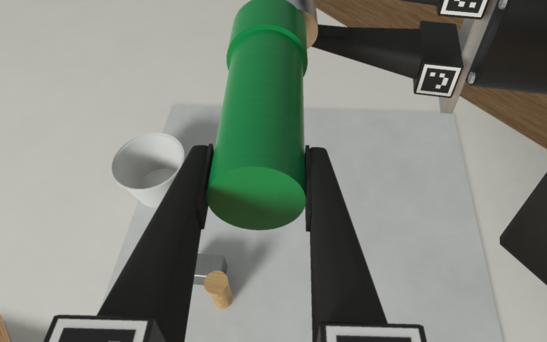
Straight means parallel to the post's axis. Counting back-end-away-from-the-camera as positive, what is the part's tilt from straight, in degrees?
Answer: -1.9 degrees
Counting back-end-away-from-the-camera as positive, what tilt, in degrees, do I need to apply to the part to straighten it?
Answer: 1.9 degrees
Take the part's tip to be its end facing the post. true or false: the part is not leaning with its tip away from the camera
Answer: false
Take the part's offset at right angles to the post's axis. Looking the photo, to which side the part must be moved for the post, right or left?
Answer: Right
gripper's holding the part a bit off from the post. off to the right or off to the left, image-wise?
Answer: to the left
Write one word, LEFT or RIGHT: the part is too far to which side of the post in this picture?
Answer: LEFT
